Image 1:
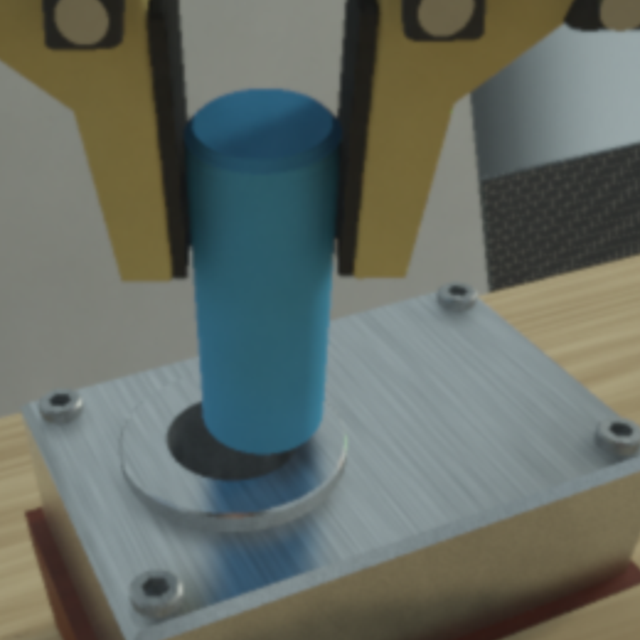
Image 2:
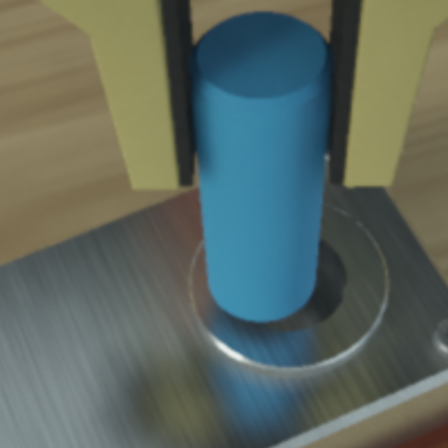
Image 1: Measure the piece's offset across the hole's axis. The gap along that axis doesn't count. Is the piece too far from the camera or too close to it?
Too far from the camera, by 1.6 mm.
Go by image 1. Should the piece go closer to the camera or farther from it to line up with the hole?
Closer
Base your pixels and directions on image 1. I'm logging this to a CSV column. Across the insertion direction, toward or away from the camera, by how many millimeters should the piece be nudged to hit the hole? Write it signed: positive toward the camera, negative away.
1.6
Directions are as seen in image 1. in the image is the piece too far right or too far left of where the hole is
too far right
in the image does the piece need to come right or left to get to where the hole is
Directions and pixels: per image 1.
left
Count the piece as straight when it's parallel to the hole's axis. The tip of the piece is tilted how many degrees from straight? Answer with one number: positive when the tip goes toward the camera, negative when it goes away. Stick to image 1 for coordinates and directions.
-6°
